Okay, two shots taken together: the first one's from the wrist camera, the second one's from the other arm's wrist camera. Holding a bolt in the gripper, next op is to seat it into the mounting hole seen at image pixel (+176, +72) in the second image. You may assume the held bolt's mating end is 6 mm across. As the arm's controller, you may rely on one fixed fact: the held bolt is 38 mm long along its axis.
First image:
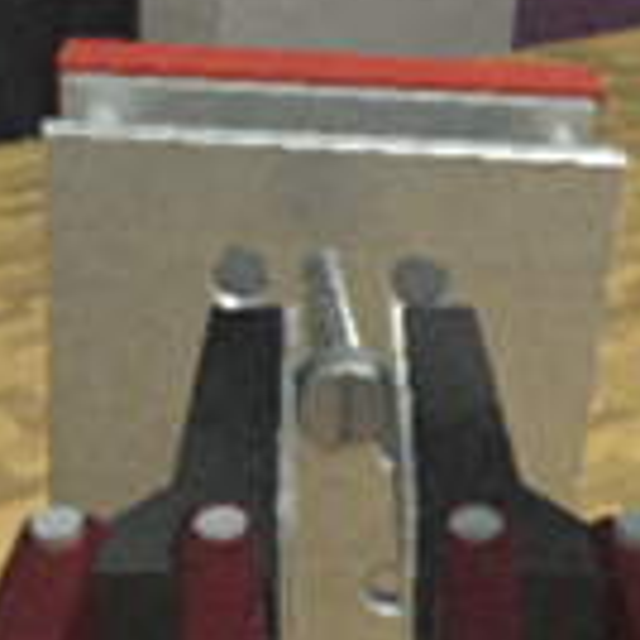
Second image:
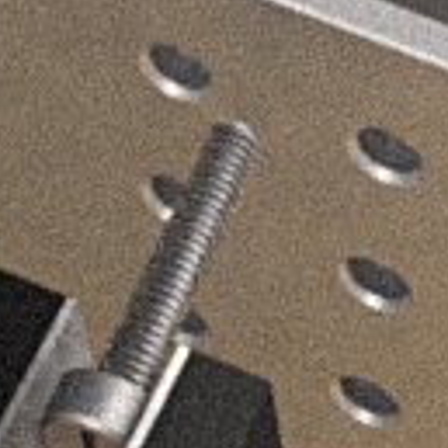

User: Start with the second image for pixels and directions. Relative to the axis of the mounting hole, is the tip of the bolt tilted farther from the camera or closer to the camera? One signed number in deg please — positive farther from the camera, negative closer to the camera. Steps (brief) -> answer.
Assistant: If it were straight, the bolt would be seen about 59° from end-on
It's seen about 60° from end-on
Its rear end leans 60 - 59 = 1° farther from the camera, so its tip points closer to the camera
Final answer: -1
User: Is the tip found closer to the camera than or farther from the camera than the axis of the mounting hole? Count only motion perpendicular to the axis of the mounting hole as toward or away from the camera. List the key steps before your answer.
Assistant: The second image: tip at [237, 136], mounting hole at [176, 72]
The first image: tip at [321, 270], mounting hole at [240, 277]
Let g be the gap along the axis, d the offset away from the second image's camera, and s the offset to the right in the second image
s ≈ 9.0 mm
In the second image it looks 2.3 mm out along the axis: 0.85 g + 0.53 d - 0.01 s = 2.3
In the first image it looks -1.6 mm out along the axis: 0.38 g + 0.89 d + 0.24 s = -1.6
Solving: g = 7.4 mm, d = -7.4 mm
Final answer: Closer
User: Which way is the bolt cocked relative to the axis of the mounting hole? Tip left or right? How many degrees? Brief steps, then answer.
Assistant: Tip at [237, 136]
30 mm back along its center line: [123, 382]
If it were straight, that would be at [108, 370]
The difference has a component of 18.7 px right
At about 10.27 px/mm, that's 18.7 / 10.27 = 1.8 mm
Its rear end leans asin(1.8 / 30) = 3° that way, so its tip points left
Final answer: Left, 3 deg
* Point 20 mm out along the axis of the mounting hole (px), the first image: [236, 338]
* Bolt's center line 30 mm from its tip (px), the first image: [339, 378]
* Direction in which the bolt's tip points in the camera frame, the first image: [-0.07, -0.48, 0.88]
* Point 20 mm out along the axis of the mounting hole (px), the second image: [92, 217]
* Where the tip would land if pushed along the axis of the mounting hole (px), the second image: [267, 82]
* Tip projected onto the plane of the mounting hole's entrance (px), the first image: [320, 249]
